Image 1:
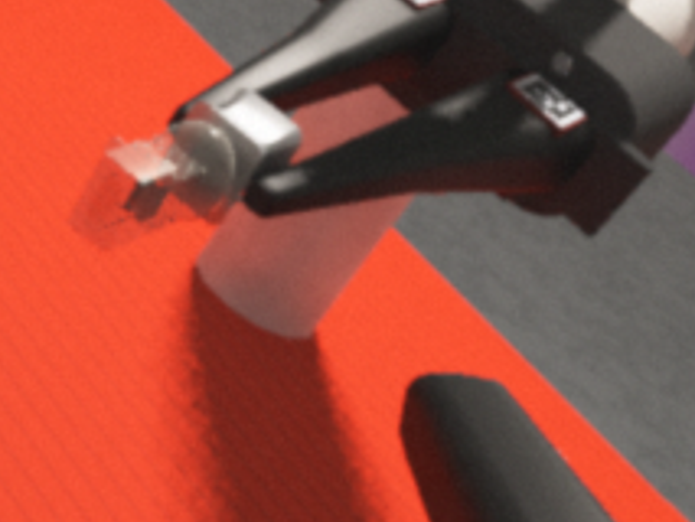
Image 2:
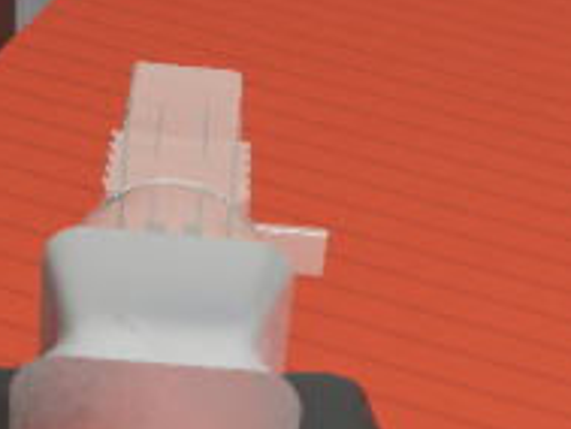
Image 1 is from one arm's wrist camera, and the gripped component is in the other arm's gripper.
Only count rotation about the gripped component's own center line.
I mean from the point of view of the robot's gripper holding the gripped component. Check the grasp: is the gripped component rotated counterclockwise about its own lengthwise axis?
No
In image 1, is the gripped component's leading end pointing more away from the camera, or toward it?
Toward
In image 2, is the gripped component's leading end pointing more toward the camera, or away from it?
Away
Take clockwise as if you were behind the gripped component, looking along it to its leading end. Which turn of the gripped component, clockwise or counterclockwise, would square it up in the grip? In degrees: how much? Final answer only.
Counterclockwise, 4.1°
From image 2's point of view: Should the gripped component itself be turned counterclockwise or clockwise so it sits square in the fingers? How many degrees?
Counterclockwise, 4.1°
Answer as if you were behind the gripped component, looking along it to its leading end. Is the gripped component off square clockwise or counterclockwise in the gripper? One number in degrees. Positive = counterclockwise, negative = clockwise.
-4.1
